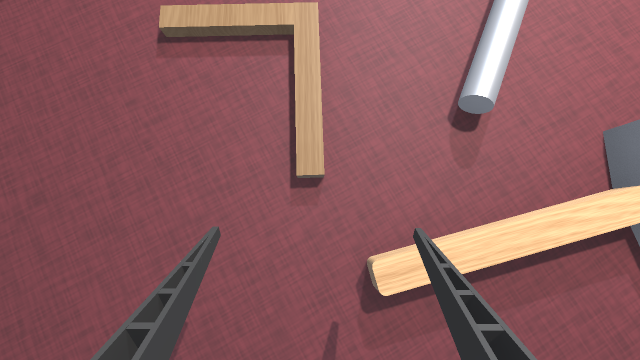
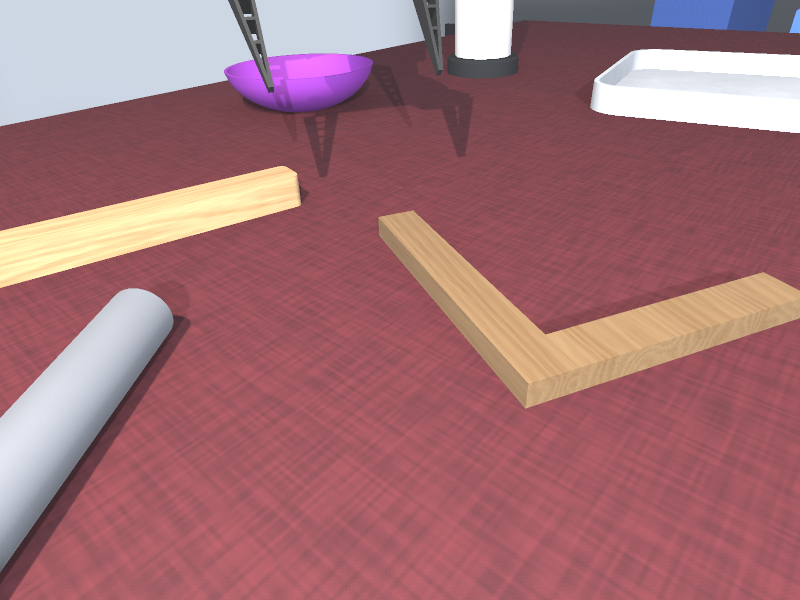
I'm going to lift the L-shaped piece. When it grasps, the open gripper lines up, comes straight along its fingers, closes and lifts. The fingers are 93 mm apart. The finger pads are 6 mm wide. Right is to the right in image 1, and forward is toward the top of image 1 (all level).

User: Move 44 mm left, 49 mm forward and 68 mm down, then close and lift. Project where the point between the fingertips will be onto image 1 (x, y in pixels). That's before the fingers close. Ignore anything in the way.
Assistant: (259, 163)

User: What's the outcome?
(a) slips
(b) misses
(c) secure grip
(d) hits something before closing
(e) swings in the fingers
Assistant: d
